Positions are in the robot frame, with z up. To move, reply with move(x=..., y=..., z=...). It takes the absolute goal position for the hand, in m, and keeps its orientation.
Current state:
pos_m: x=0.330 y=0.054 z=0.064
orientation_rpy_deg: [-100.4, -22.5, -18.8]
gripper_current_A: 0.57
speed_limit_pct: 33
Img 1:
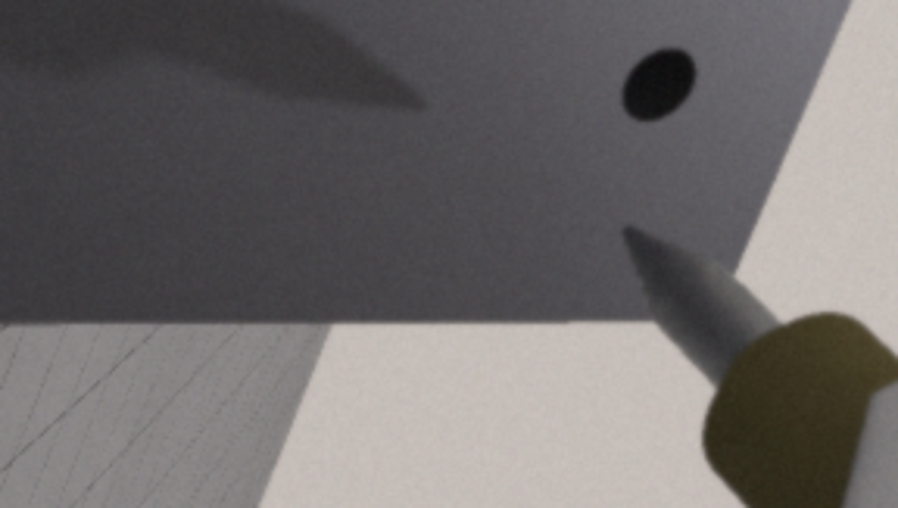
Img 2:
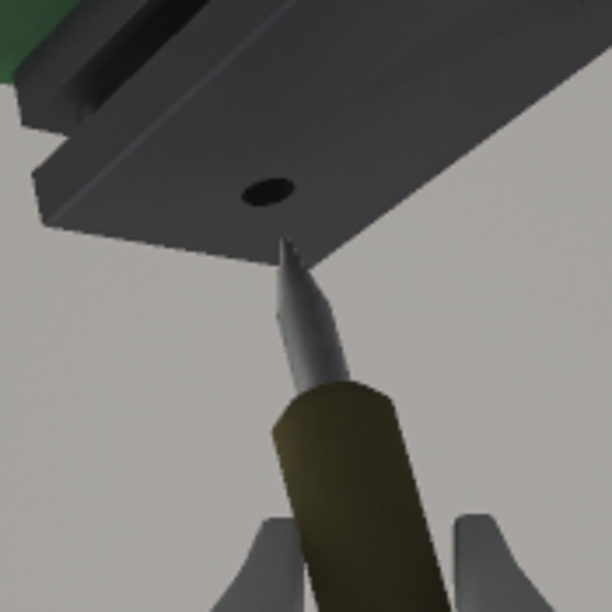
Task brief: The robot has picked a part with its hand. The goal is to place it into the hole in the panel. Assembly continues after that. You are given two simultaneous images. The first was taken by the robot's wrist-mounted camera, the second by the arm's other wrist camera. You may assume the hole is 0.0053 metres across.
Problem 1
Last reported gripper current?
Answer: 0.57 A
